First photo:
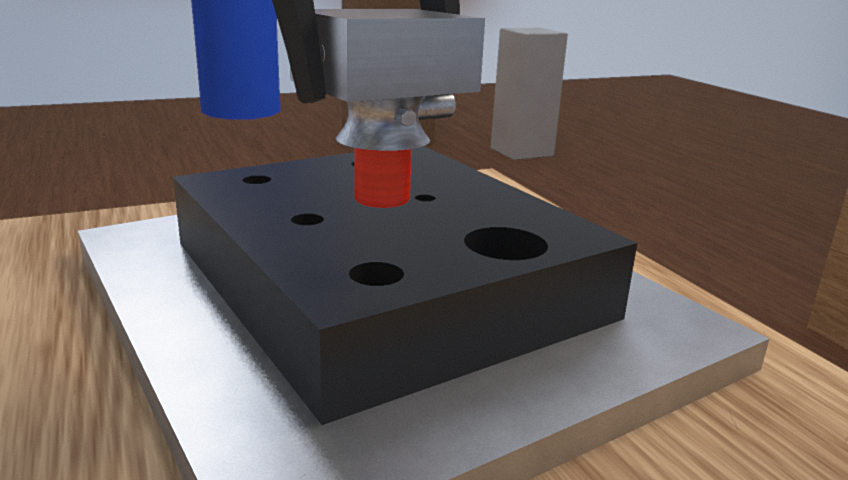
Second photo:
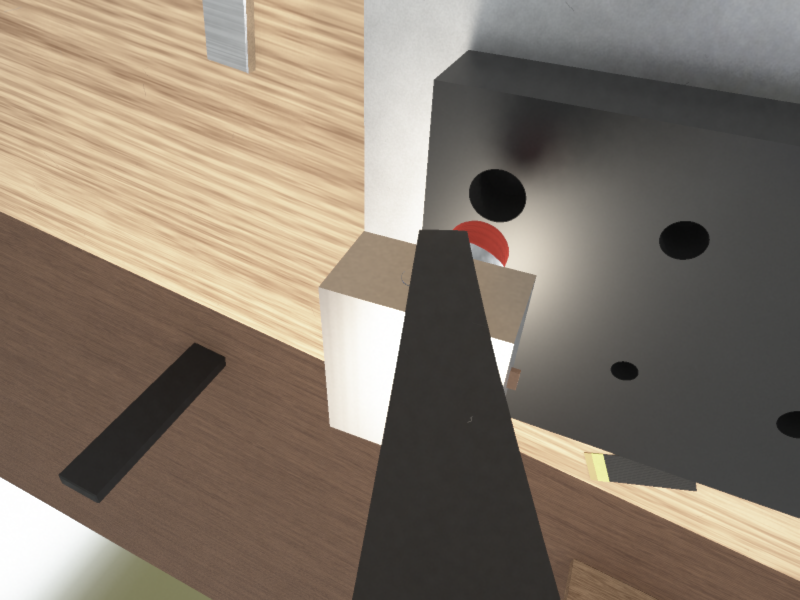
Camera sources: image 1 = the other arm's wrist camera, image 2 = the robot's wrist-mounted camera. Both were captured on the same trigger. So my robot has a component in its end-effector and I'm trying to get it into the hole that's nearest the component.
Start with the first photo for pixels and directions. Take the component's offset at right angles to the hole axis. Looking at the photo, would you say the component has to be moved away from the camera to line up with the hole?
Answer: No
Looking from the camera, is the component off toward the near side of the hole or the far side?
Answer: Far side
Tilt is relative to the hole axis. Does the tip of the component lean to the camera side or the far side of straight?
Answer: It leans to the camera side, by 1.6°.
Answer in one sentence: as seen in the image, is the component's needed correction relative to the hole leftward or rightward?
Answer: Its needed correction is leftward.
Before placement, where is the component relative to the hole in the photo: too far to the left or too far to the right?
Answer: It's too far to the right.
